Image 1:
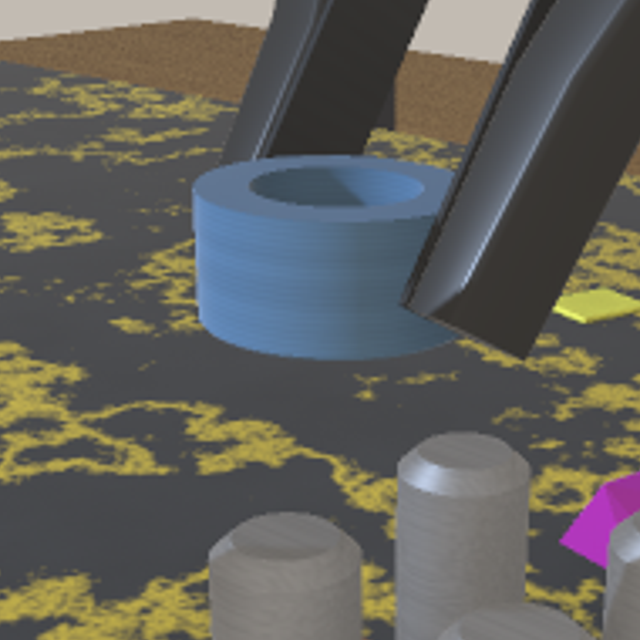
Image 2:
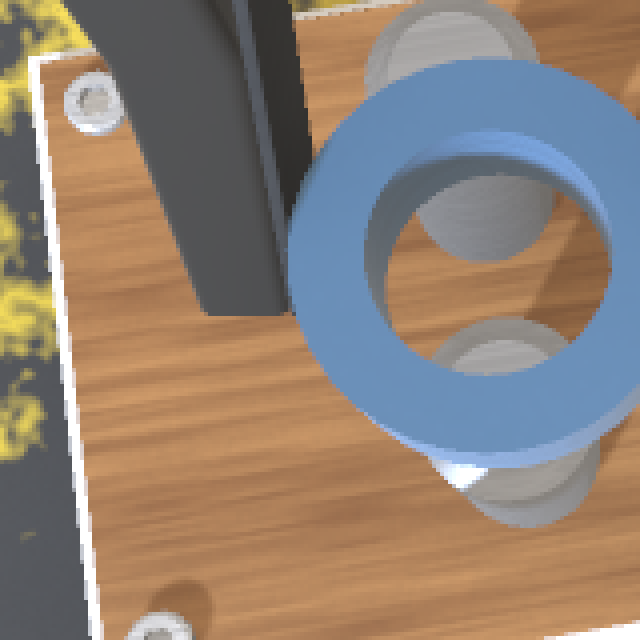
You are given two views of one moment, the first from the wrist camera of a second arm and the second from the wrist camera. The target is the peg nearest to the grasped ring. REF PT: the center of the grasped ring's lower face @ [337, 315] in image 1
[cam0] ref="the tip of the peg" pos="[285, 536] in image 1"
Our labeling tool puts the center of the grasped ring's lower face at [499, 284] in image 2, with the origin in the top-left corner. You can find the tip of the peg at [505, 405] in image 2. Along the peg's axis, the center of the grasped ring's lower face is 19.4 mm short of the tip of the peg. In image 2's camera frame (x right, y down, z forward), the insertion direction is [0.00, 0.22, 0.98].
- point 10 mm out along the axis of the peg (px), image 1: [283, 431]
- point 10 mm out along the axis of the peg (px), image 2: [497, 388]
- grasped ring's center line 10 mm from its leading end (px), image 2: [489, 254]
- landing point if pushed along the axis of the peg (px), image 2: [513, 330]
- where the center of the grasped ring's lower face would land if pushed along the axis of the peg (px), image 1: [338, 521]

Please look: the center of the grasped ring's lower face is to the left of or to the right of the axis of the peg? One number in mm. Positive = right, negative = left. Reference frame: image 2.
1

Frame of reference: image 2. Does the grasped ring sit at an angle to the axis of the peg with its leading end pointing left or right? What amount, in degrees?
0 degrees

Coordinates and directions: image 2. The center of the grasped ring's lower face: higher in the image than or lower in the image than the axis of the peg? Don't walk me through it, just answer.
higher

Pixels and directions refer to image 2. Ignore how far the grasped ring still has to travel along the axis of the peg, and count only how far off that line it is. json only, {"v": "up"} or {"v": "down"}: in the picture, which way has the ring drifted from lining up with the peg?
{"v": "up"}
